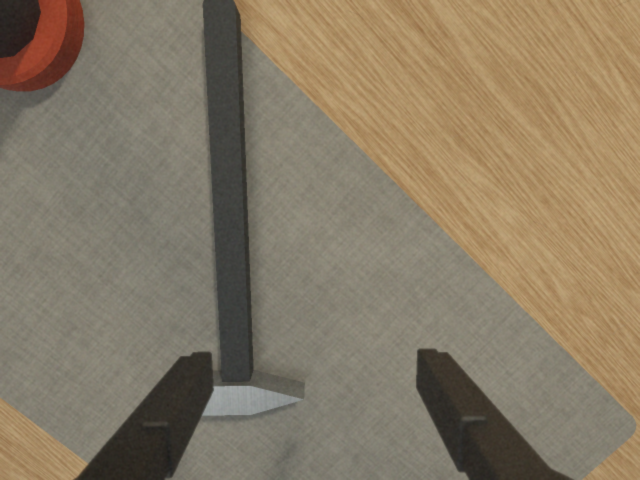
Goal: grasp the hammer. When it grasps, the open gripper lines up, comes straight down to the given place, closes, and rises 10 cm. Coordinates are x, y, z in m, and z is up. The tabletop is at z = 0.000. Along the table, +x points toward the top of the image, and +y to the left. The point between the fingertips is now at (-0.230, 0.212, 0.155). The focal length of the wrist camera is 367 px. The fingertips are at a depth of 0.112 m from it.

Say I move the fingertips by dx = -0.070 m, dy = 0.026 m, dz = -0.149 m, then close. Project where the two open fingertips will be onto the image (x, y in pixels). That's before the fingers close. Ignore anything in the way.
(236, 357) and (320, 356)

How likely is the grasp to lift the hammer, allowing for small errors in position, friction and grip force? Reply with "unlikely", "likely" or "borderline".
unlikely

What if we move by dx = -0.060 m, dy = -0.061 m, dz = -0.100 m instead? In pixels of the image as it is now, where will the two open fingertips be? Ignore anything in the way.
(364, 379) and (466, 377)

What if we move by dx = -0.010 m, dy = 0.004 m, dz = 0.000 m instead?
(201, 401) and (401, 397)

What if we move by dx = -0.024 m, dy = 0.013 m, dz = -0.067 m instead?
(226, 348) and (351, 347)

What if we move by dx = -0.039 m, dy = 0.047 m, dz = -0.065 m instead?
(156, 379) and (282, 377)
